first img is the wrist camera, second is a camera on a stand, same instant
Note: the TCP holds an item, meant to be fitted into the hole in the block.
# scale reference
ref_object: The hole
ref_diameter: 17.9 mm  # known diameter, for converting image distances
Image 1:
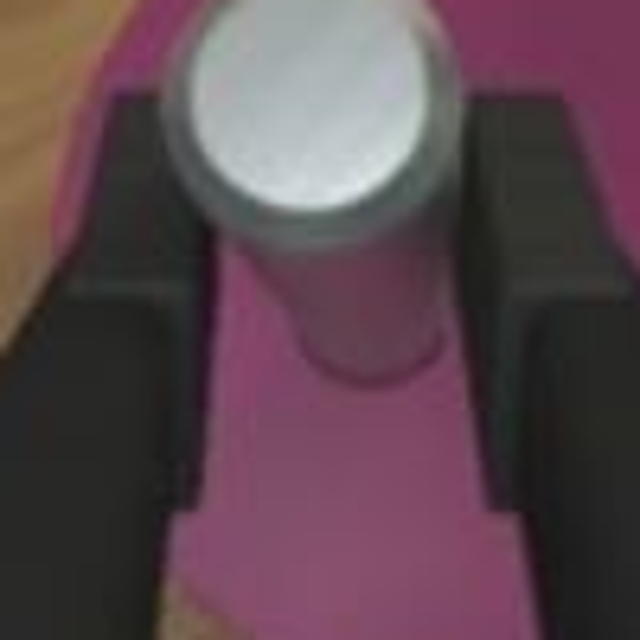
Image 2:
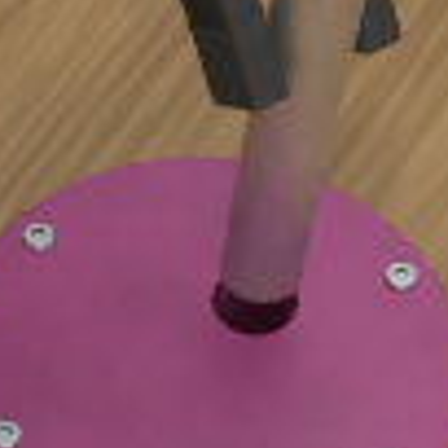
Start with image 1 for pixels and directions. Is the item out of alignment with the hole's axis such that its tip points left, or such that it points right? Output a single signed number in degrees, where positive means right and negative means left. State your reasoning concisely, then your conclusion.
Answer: Tip at [373, 298]
50 mm back along its center line: [349, 221]
If it were straight, that would be at [403, 208]
The difference has a component of 54.0 px left
At about 12.71 px/mm, that's 54.0 / 12.71 = 4.2 mm
Its rear end leans asin(4.2 / 50) = 5° that way, so its tip points right
So: 5
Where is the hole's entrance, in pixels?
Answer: [370, 311]
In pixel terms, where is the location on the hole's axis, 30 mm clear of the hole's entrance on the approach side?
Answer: [384, 269]
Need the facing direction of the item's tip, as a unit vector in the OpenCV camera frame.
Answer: [0.13, 0.27, 0.95]
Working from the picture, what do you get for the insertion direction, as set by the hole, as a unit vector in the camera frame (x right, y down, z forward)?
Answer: [0.04, 0.29, 0.96]
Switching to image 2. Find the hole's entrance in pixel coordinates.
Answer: [254, 300]
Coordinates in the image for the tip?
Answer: [258, 276]
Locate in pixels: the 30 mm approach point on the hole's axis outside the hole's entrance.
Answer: [267, 207]
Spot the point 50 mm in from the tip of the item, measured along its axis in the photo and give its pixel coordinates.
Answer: [296, 99]
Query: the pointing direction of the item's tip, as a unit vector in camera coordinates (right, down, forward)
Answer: [-0.04, 0.52, 0.85]
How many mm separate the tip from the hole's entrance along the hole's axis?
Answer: 8.3 mm
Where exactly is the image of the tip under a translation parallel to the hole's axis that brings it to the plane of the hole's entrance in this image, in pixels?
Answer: [255, 301]
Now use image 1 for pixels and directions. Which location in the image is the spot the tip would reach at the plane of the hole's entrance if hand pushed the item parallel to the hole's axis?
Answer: [370, 309]
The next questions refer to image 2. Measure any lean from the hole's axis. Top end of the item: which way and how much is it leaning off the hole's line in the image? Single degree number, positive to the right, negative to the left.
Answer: 3°
